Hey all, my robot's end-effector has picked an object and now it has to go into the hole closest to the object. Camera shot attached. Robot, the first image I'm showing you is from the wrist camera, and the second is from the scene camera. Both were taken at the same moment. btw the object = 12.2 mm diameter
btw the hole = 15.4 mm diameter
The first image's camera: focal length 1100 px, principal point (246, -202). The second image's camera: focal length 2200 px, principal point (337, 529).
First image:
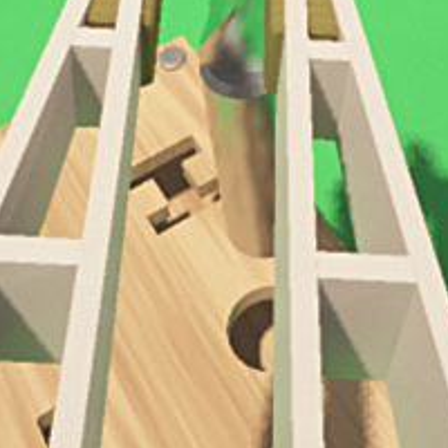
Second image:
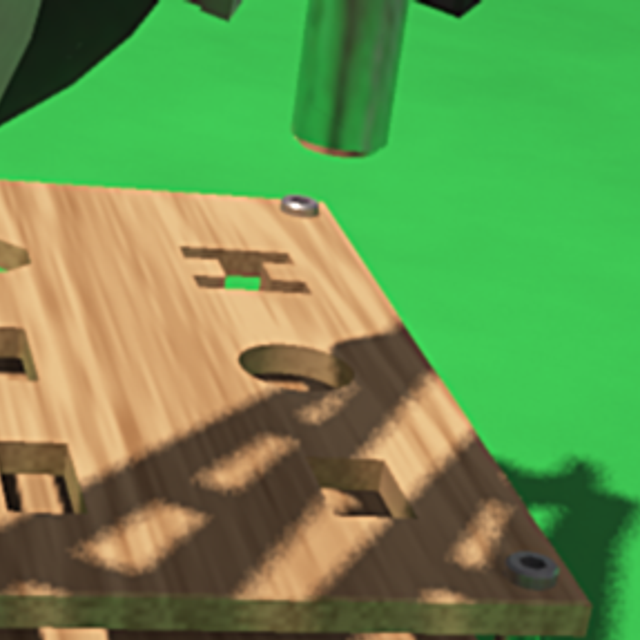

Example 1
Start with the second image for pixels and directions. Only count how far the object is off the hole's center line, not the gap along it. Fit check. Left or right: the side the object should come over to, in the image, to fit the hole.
Left
